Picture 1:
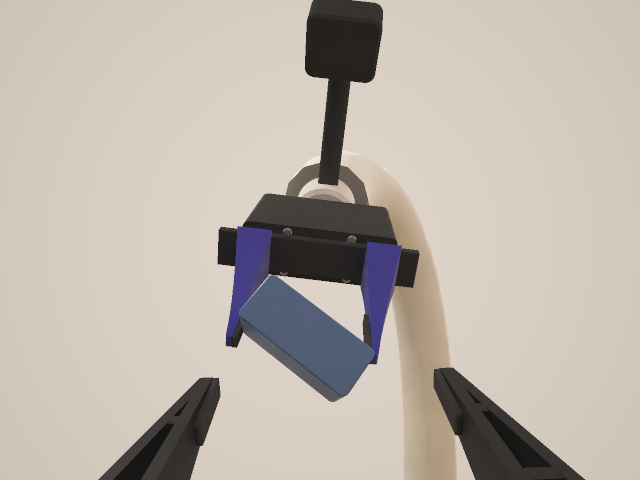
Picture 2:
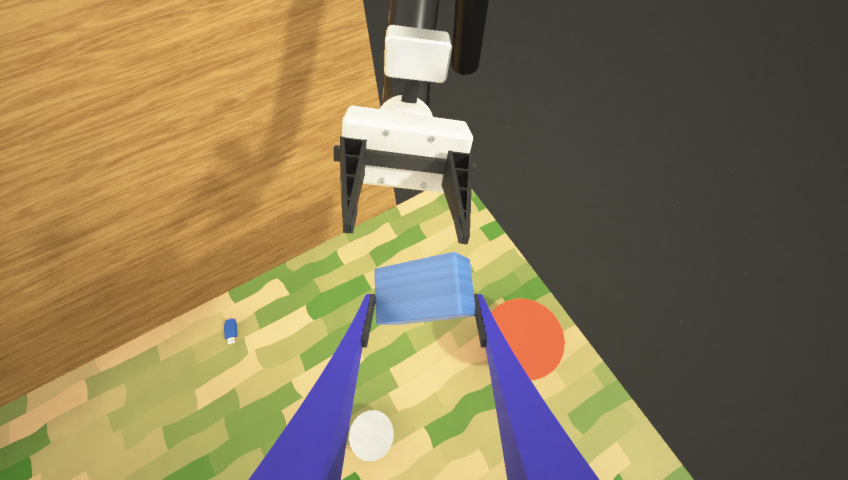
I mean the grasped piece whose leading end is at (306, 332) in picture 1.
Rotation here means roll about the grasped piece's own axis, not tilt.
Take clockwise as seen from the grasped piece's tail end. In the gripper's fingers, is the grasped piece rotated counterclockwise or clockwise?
counterclockwise

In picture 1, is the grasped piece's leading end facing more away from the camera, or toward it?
toward
